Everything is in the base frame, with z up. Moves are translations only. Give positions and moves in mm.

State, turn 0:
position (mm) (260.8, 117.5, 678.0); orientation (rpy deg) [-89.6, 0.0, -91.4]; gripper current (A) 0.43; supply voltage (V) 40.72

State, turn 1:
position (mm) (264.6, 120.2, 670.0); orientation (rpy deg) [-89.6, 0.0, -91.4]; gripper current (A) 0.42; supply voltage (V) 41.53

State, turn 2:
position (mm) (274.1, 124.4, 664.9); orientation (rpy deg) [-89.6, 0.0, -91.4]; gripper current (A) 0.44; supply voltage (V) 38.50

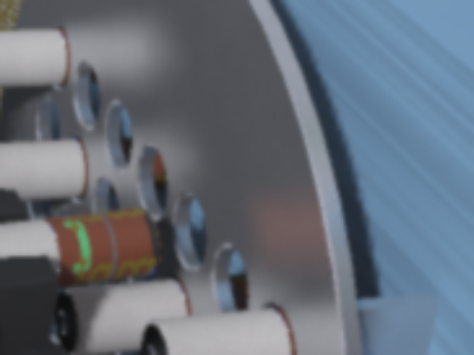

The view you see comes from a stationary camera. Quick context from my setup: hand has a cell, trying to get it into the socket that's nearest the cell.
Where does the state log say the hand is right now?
(274.1, 124.4, 664.9)
